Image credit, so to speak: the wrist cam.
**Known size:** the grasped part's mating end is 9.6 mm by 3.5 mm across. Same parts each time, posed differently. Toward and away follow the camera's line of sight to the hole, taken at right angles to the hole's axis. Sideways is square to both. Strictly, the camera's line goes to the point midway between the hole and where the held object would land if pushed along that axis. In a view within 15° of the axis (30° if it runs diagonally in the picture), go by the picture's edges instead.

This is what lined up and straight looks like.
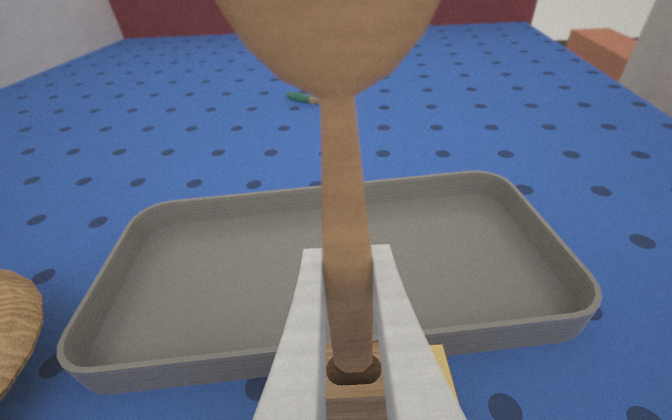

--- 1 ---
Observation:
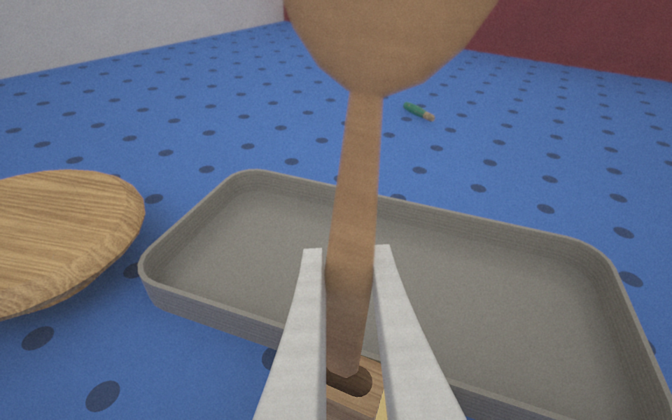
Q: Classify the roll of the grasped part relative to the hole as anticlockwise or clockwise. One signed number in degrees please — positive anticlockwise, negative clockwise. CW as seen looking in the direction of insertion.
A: 0.0

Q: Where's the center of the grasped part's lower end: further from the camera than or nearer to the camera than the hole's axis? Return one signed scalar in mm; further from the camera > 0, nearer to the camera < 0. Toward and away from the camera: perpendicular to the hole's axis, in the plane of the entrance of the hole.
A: -1

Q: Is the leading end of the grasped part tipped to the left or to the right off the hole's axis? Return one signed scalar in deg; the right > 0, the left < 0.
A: -0.1

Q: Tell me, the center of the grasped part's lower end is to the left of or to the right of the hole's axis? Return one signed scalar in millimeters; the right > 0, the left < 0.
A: -2

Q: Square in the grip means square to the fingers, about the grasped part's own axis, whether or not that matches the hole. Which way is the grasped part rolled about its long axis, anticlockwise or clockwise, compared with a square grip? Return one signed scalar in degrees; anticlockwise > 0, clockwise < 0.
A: -23.2

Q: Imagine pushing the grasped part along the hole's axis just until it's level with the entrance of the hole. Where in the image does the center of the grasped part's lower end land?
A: (338, 377)

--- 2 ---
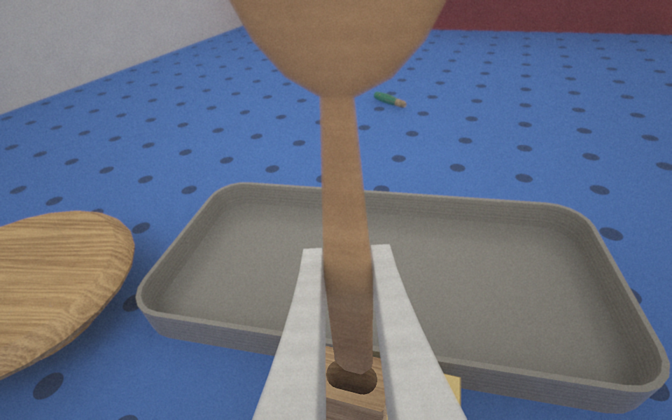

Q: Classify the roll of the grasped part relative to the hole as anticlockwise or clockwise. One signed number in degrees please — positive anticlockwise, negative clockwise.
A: 0.0

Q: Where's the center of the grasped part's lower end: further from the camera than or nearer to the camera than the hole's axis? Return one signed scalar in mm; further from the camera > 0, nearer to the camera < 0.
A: -2

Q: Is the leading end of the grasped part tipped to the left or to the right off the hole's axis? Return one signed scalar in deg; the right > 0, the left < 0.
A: 0.1

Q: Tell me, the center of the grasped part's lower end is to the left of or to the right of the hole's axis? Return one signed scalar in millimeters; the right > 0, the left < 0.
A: 1

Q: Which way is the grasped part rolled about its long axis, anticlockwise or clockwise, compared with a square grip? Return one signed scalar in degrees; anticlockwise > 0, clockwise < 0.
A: -16.5

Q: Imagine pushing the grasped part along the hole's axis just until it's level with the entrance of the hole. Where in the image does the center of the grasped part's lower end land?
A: (354, 383)

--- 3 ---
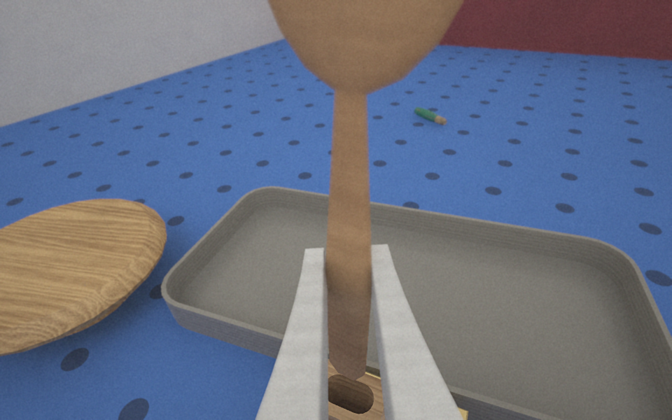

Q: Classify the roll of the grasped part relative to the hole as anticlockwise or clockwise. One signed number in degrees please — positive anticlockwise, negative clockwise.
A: -5.1

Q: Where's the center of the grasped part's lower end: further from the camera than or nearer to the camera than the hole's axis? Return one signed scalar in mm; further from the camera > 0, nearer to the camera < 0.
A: 0

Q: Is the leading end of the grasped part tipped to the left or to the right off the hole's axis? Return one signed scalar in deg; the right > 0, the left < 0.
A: -1.9

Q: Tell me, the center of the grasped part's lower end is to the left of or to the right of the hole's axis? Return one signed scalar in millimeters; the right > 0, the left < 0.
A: 0

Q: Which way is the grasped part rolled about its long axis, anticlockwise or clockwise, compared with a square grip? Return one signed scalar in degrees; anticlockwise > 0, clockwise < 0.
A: -29.5

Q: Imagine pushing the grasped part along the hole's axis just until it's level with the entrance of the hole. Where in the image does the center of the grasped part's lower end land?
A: (348, 393)

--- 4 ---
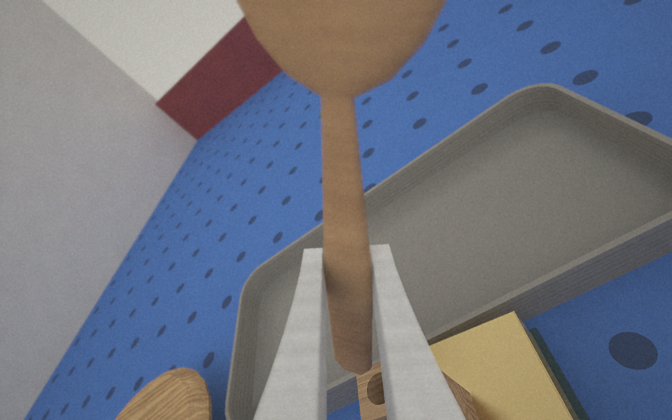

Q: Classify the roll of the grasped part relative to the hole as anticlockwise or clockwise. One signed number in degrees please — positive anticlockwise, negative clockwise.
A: -24.3

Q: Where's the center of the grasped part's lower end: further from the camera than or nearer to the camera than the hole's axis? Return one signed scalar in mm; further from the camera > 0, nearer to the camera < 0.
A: 2

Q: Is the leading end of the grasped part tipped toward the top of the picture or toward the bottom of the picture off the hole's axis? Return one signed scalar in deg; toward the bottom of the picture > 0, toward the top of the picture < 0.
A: 22.4

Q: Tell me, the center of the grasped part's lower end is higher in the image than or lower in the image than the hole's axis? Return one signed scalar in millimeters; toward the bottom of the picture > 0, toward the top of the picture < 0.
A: 1

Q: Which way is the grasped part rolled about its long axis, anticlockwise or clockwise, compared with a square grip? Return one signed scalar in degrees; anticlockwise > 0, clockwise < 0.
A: -21.9

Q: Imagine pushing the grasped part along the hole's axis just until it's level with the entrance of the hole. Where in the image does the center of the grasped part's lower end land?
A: (380, 384)

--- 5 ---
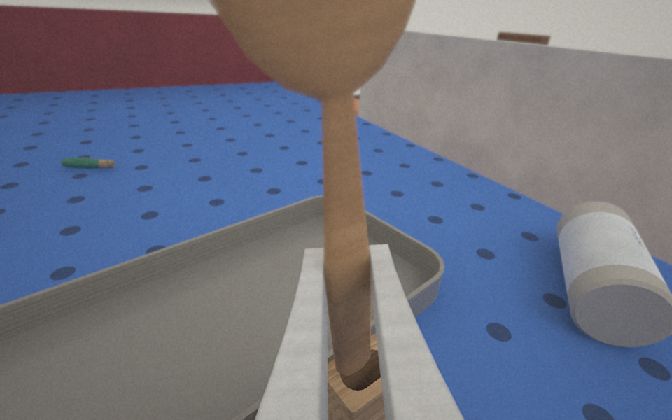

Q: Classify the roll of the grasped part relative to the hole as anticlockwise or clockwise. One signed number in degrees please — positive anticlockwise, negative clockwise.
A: -8.8

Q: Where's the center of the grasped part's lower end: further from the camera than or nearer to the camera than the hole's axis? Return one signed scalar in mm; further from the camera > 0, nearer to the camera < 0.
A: -1

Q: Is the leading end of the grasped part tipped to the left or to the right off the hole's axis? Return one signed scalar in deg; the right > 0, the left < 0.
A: 4.6

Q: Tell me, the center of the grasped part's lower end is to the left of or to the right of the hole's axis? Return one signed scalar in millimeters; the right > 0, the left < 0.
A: -3

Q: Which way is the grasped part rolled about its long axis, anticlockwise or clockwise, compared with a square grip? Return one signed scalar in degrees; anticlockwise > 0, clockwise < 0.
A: 27.5

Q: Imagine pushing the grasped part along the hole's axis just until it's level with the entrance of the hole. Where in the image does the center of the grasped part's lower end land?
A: (353, 369)

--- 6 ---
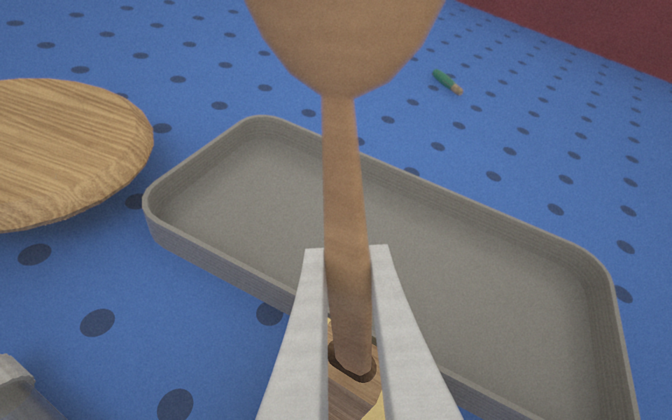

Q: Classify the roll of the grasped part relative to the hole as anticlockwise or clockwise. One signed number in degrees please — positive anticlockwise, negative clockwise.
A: 0.3

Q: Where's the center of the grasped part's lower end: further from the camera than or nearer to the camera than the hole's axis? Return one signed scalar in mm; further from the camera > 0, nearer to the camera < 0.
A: -2

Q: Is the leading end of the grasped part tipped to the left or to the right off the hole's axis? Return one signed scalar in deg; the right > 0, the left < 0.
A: 15.8

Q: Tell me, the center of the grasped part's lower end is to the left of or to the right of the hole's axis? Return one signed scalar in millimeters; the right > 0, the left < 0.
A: 2

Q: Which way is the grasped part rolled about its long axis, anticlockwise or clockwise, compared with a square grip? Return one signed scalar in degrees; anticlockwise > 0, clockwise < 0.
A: -28.7

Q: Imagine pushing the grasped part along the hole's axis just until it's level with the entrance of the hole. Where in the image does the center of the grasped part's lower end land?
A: (352, 369)

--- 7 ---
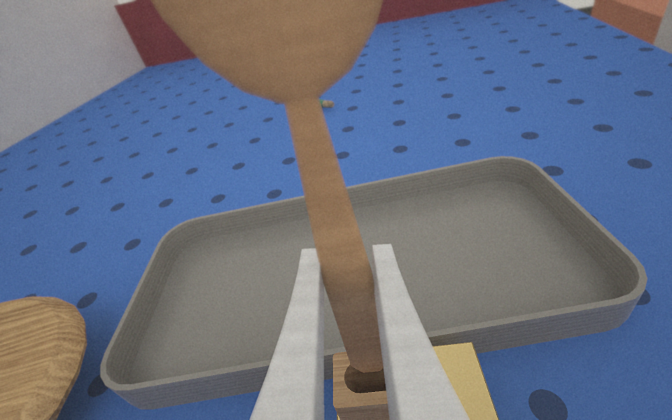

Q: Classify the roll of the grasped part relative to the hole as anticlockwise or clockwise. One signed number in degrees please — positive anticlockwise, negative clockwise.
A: 0.0

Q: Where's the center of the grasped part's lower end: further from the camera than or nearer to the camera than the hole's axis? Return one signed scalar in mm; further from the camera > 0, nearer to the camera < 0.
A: 2

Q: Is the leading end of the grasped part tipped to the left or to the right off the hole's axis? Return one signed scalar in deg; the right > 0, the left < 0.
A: 0.0

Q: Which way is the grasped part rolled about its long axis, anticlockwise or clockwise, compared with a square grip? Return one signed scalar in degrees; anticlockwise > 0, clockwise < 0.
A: -0.4

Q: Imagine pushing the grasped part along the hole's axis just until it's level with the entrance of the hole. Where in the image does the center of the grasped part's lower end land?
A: (371, 368)
